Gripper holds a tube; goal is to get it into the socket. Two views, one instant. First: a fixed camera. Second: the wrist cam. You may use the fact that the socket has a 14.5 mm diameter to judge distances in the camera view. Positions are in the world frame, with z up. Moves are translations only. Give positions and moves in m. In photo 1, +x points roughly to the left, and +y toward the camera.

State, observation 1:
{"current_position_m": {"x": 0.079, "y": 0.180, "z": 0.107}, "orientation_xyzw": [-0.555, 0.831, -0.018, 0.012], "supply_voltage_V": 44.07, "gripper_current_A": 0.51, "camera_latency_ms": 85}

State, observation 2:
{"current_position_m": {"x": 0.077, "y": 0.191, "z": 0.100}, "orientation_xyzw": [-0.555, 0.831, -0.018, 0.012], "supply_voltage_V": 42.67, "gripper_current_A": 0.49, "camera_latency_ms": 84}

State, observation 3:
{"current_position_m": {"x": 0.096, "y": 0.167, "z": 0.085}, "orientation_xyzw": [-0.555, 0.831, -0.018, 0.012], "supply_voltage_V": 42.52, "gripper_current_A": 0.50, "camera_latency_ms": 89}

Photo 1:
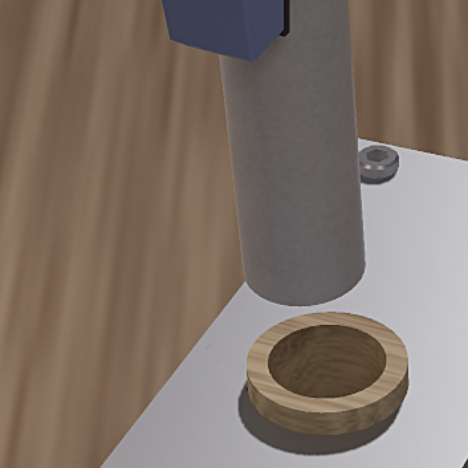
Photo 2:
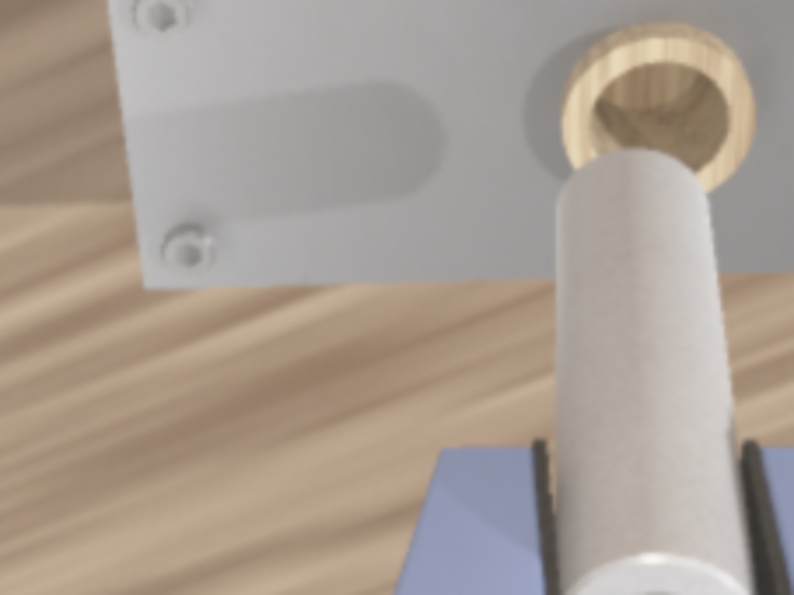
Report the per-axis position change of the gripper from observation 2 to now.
{"x": 0.019, "y": -0.024, "z": -0.015}

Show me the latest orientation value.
[-0.555, 0.831, -0.018, 0.012]

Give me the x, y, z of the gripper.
{"x": 0.096, "y": 0.167, "z": 0.085}
